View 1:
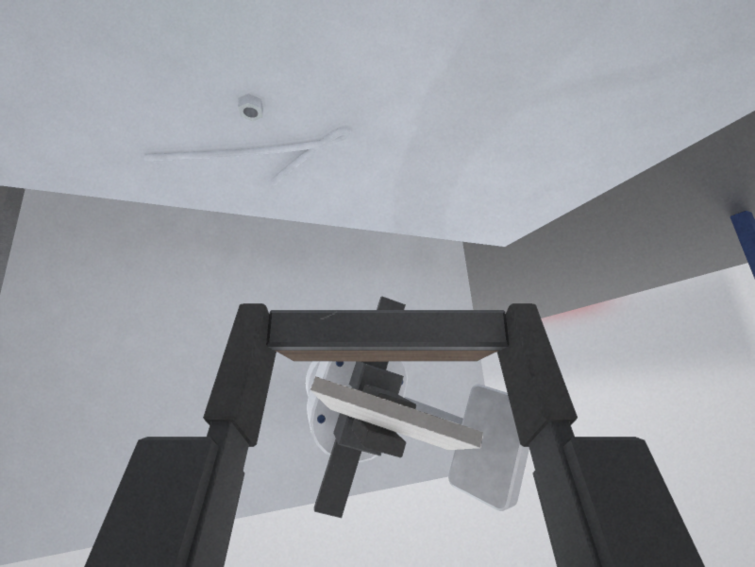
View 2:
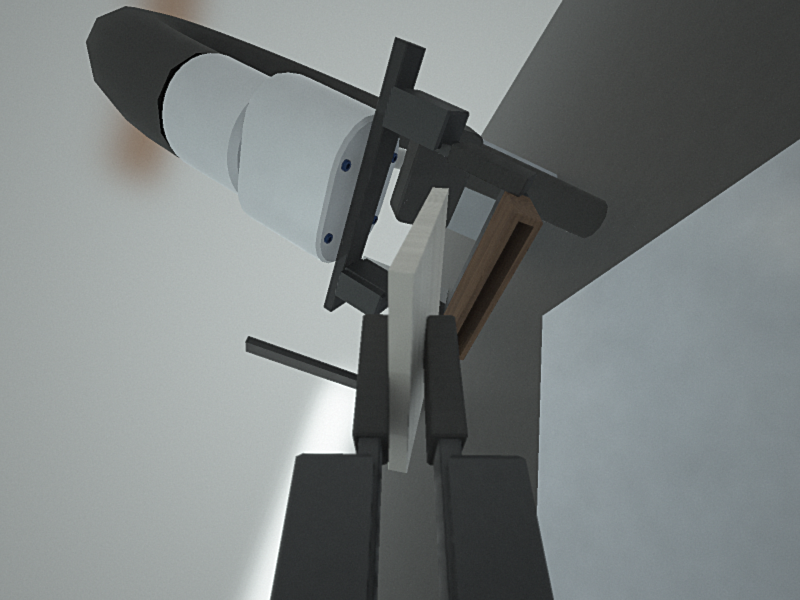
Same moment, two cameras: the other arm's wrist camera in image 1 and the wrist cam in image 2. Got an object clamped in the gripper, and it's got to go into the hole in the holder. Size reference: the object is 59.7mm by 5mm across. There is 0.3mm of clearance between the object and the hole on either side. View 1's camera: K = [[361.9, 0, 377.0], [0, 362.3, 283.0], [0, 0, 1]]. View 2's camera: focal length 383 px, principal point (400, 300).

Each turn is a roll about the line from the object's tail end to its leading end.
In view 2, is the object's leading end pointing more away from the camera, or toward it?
away

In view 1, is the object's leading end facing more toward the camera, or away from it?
toward
